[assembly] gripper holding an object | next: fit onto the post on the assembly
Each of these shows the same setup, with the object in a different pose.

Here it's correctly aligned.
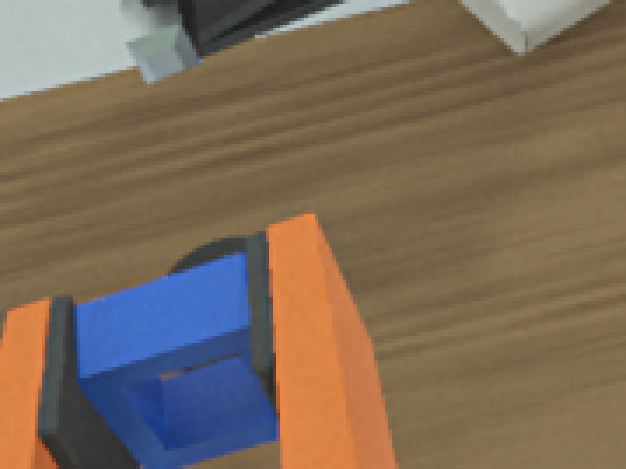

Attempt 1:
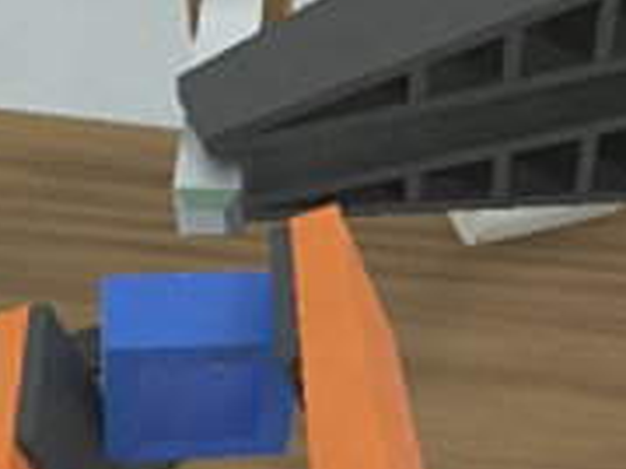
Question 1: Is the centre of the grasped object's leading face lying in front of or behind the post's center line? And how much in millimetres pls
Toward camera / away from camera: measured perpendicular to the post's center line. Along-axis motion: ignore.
1.5 mm behind

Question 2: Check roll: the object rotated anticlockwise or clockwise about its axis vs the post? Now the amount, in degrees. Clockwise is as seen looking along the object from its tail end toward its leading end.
6.6° clockwise

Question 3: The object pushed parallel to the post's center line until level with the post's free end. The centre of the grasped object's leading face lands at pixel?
(206, 231)

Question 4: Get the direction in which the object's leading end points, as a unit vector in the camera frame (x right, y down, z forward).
[-0.08, -0.78, 0.63]

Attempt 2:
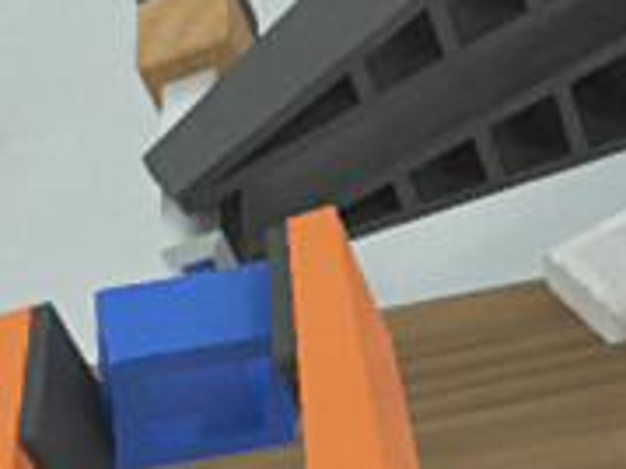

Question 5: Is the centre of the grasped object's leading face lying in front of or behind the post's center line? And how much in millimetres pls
0.9 mm in front

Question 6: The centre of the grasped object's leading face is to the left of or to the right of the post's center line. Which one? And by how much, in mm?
1.7 mm left

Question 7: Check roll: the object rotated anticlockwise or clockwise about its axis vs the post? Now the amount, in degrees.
21.3° clockwise

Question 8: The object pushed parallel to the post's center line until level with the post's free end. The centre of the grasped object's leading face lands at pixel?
(187, 268)

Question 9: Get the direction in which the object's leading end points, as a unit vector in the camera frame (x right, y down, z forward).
[-0.21, -0.76, 0.62]

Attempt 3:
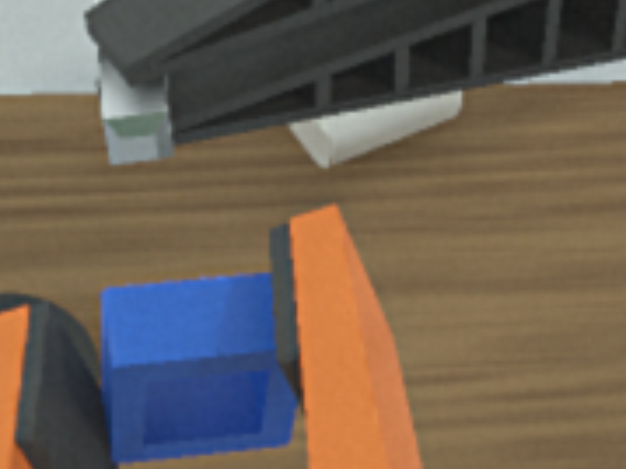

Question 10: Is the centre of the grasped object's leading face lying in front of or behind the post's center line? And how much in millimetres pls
3.2 mm behind

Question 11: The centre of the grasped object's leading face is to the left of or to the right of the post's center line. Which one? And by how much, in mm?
3.9 mm right

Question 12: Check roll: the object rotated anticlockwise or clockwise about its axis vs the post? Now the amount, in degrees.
7.0° clockwise

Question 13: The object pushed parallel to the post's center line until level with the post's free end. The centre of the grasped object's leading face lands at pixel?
(174, 165)

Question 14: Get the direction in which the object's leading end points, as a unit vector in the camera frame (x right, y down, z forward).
[-0.15, -0.82, 0.55]

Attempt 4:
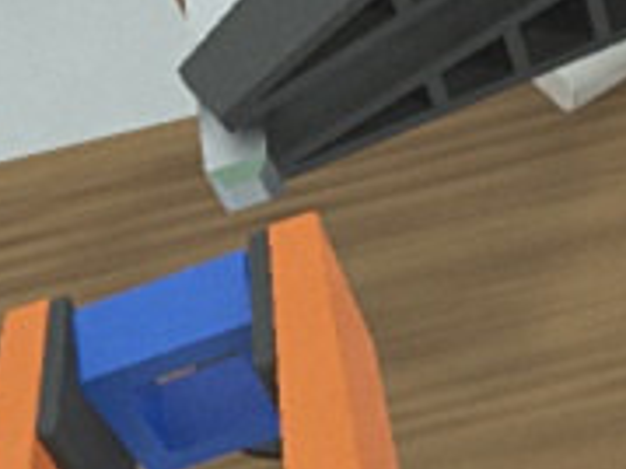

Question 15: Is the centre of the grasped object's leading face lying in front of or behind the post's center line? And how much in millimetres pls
1.0 mm in front

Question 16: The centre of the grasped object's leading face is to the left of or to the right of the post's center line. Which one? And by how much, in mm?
8.5 mm left

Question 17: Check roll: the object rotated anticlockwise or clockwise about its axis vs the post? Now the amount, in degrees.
0.0°

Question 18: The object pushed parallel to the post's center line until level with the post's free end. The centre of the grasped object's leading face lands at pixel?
(177, 197)

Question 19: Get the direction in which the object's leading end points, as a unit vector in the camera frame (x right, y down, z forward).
[-0.13, -0.76, 0.64]

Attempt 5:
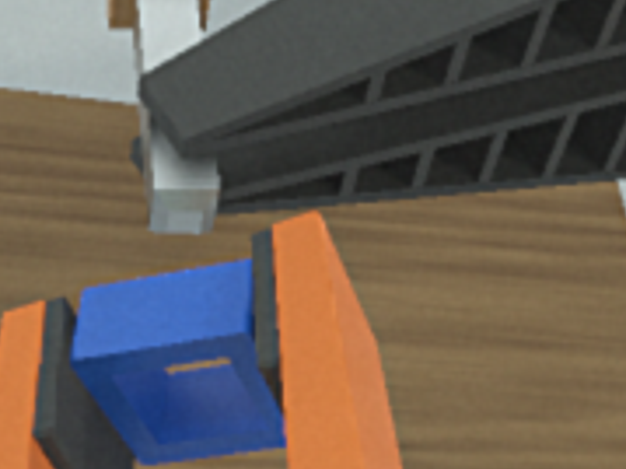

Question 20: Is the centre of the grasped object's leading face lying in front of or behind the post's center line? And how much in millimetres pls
3.3 mm in front

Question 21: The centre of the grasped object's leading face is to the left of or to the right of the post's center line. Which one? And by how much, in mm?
0.6 mm right

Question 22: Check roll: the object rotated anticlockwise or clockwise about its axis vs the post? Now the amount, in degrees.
28.0° anticlockwise

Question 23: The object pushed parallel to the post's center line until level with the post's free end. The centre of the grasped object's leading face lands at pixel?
(187, 203)

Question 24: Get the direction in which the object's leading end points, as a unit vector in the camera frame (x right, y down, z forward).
[0.10, -0.78, 0.61]

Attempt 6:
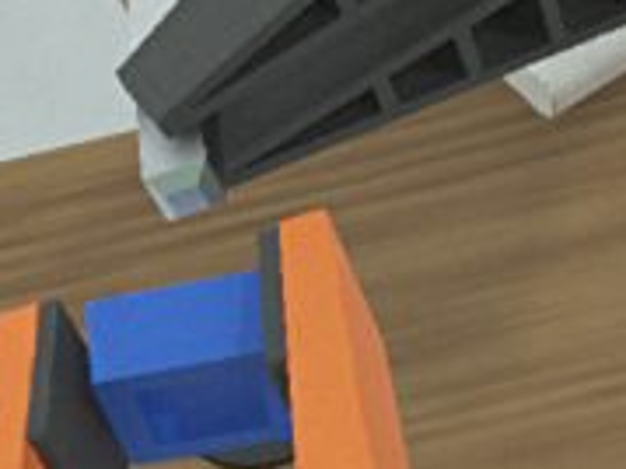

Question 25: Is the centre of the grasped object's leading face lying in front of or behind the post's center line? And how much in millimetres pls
4.2 mm behind

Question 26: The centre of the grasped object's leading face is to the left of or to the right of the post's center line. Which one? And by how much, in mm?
0.8 mm left

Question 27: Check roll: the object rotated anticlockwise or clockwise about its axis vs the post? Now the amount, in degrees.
10.5° clockwise

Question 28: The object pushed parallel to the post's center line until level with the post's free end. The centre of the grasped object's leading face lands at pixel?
(183, 227)

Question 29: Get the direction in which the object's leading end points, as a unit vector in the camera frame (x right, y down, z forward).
[-0.11, -0.85, 0.51]

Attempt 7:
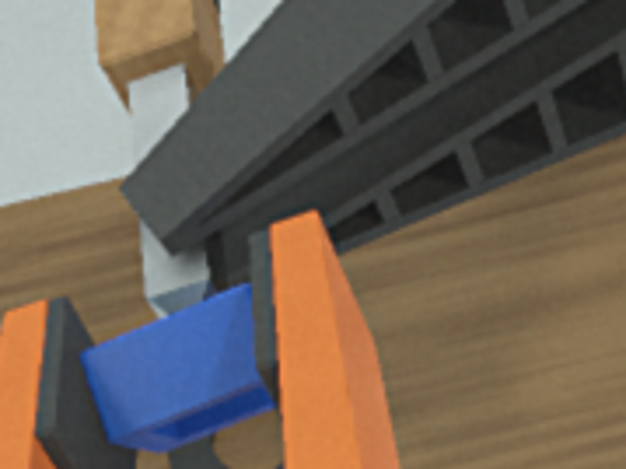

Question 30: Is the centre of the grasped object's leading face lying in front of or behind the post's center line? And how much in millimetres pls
5.2 mm in front

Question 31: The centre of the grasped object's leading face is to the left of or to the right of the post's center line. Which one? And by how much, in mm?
0.5 mm left

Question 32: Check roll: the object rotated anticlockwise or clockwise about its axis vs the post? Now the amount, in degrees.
0.0°

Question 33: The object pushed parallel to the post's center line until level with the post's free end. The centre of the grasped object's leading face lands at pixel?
(183, 291)

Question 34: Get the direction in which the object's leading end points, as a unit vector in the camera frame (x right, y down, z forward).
[-0.33, -0.92, 0.22]
